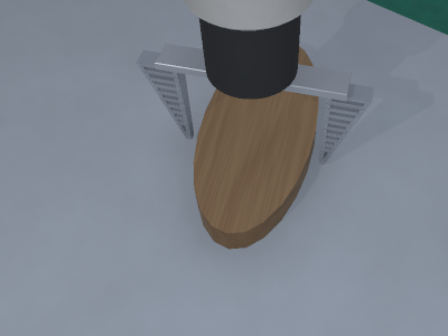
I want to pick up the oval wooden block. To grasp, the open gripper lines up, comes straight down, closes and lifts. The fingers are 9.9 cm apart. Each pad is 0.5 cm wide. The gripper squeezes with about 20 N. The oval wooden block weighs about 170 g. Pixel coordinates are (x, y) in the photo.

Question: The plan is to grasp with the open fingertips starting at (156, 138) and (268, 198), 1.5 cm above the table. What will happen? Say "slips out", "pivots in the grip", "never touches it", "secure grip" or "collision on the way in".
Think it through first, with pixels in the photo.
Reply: Way in: a finger hits the oval wooden block at (270, 190).
Answer: collision on the way in
